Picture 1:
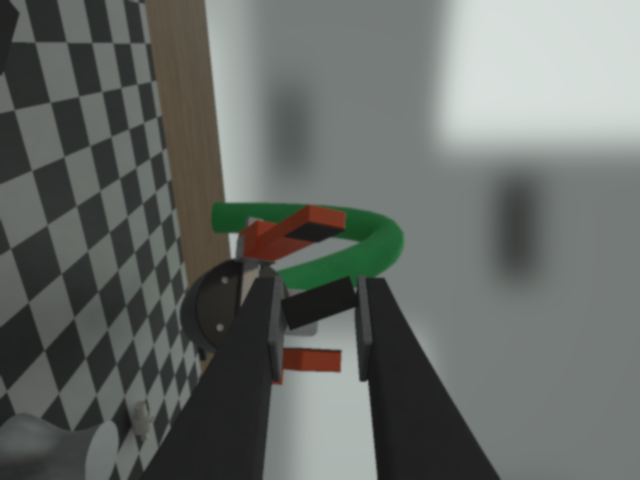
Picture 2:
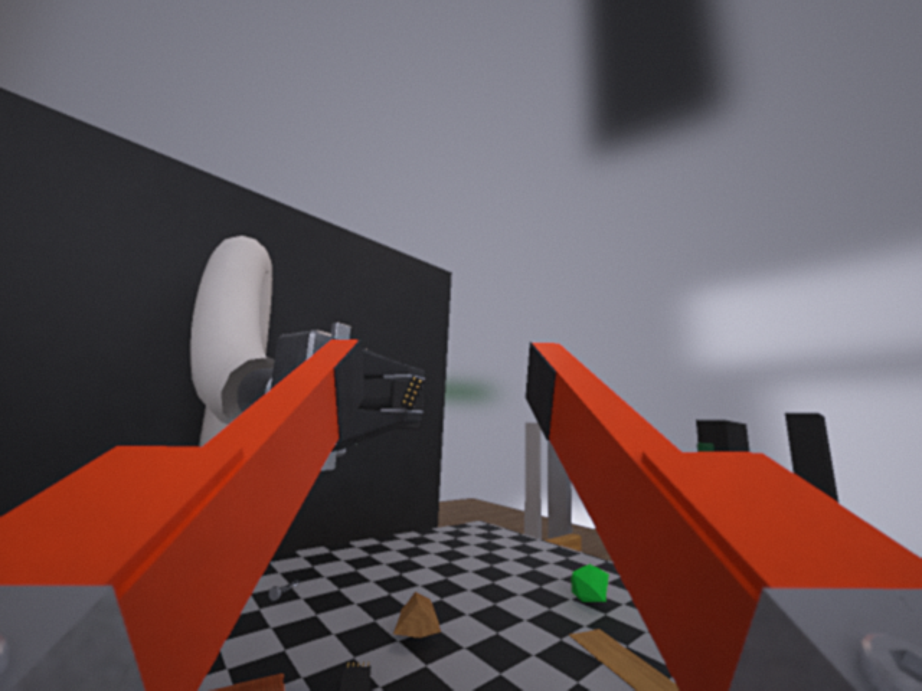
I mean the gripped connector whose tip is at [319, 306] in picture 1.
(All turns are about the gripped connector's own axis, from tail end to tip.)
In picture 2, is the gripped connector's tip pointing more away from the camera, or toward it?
toward

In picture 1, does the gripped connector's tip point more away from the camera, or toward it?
away

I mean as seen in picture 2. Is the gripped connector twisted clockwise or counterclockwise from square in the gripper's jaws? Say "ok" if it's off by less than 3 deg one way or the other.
clockwise
